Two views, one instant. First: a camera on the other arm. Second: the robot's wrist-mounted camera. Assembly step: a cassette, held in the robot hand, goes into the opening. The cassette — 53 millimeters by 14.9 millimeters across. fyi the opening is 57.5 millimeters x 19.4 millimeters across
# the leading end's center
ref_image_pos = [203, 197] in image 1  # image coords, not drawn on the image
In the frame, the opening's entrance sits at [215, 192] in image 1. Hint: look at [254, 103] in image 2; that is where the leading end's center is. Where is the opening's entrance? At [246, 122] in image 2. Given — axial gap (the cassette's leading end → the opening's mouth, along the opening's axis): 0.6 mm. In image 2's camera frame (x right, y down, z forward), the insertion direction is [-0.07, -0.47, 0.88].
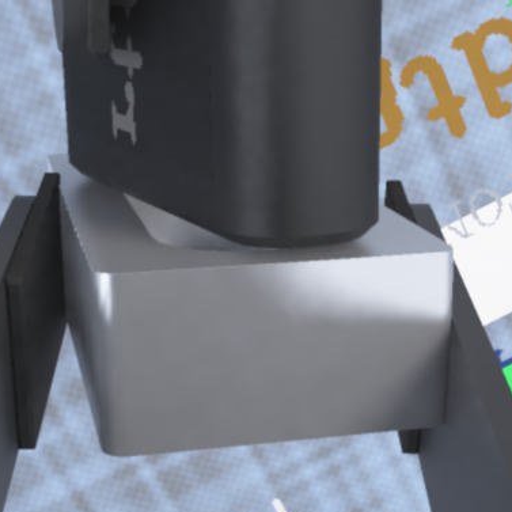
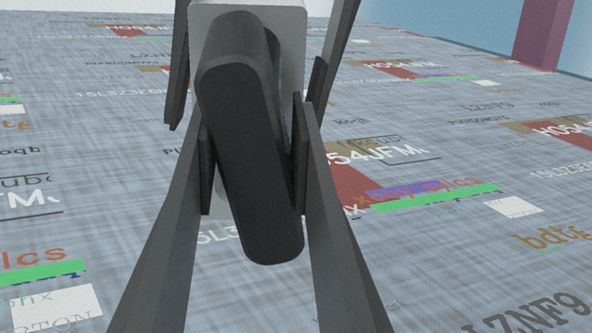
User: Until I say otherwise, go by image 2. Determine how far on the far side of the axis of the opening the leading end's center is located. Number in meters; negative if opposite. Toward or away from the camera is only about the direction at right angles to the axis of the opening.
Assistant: -0.0064
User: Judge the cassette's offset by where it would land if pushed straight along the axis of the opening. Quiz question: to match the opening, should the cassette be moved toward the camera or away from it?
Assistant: Away from it
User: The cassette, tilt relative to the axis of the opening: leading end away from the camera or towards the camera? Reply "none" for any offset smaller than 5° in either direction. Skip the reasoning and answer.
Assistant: none
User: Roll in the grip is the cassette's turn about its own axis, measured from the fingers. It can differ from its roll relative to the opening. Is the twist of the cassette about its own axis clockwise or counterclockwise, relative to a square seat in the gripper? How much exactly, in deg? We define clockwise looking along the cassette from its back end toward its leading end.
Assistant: 14° counterclockwise
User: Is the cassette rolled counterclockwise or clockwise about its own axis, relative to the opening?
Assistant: counterclockwise
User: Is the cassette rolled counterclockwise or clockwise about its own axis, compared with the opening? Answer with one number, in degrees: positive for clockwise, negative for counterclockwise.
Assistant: -14
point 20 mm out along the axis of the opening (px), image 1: [210, 0]
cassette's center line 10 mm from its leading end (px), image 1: [201, 99]
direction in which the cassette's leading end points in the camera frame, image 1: [0.01, 0.95, 0.31]
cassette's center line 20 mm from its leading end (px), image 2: [254, 132]
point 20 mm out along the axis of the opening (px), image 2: [244, 154]
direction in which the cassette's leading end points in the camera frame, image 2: [-0.07, -0.47, 0.88]
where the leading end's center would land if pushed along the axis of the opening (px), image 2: [254, 102]
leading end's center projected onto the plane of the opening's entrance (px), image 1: [204, 204]
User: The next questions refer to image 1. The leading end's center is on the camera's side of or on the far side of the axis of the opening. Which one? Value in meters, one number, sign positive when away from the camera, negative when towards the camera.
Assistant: -0.0067
